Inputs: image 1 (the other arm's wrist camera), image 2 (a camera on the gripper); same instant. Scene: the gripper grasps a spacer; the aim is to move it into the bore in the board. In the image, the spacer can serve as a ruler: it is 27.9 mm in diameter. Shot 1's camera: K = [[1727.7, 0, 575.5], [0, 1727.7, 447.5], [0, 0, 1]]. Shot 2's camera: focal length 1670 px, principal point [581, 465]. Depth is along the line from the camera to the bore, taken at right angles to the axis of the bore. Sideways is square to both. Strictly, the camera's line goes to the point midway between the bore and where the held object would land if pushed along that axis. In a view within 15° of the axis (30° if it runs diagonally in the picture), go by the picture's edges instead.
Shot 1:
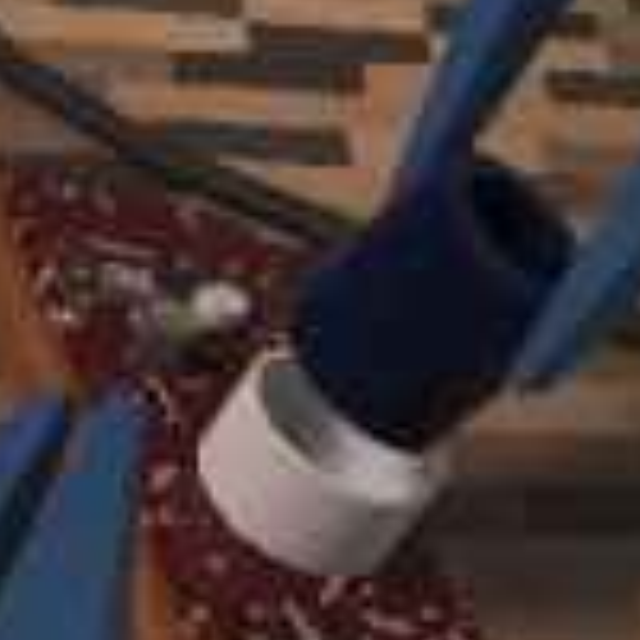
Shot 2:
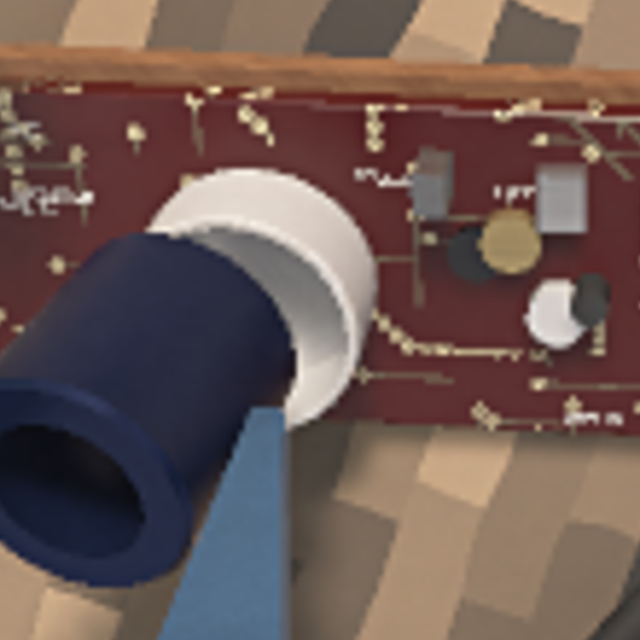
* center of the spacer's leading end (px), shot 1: [368, 364]
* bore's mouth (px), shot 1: [348, 424]
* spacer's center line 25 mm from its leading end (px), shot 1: [498, 252]
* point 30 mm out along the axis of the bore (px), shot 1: [465, 263]
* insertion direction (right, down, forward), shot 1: [-0.57, 0.70, 0.44]
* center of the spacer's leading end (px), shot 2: [184, 337]
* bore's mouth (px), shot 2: [235, 331]
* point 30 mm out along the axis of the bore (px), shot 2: [172, 463]
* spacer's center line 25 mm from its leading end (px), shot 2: [83, 468]
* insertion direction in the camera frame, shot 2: [0.06, -0.55, 0.83]
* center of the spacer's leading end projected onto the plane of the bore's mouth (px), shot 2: [210, 286]
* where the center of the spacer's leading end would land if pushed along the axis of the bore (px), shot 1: [320, 432]

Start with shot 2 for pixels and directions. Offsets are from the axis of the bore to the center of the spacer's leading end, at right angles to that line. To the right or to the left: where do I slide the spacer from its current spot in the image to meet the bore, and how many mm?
To the right, 5.1 mm

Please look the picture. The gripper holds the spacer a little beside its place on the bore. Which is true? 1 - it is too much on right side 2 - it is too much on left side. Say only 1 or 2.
2

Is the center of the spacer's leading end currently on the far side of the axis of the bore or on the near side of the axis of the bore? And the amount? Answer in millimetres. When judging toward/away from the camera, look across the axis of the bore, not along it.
near side, 4.1 mm

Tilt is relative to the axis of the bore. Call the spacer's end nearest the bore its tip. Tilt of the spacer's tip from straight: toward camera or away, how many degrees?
Toward, 10°

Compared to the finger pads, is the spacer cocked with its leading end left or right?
right
